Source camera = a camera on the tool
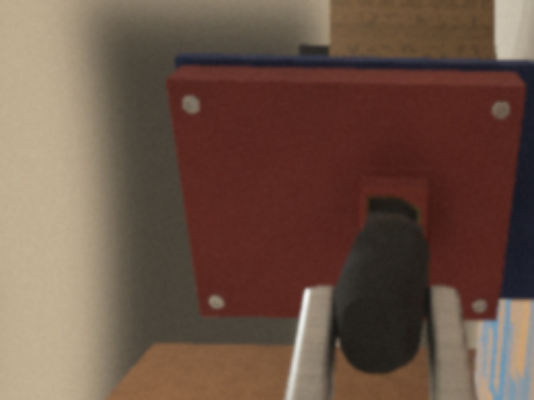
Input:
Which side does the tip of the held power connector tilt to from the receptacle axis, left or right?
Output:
right

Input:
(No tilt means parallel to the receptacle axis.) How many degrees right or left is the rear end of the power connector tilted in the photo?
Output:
8° left.

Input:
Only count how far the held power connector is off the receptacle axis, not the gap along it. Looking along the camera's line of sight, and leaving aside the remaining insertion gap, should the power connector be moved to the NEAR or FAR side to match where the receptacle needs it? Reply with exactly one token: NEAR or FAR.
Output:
FAR

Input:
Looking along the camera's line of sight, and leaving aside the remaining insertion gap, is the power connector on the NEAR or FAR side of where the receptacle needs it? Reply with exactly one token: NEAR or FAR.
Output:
NEAR
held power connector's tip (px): (396, 253)
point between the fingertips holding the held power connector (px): (381, 293)
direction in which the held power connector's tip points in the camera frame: [0.13, -0.53, 0.84]
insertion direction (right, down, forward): [0.00, -0.53, 0.85]
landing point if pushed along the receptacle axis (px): (394, 209)
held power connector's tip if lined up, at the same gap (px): (394, 281)
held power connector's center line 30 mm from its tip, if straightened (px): (398, 327)
